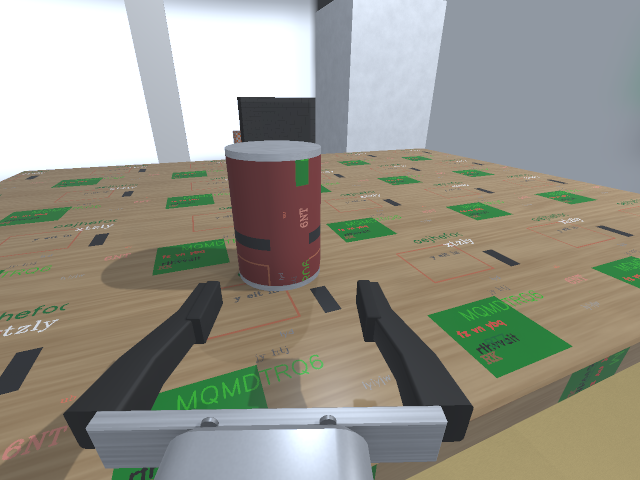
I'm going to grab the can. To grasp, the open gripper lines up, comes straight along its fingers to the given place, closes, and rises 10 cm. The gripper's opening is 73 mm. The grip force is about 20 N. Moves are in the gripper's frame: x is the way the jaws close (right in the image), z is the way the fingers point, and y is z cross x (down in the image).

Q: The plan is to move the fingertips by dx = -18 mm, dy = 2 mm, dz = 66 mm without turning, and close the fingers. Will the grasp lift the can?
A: No.
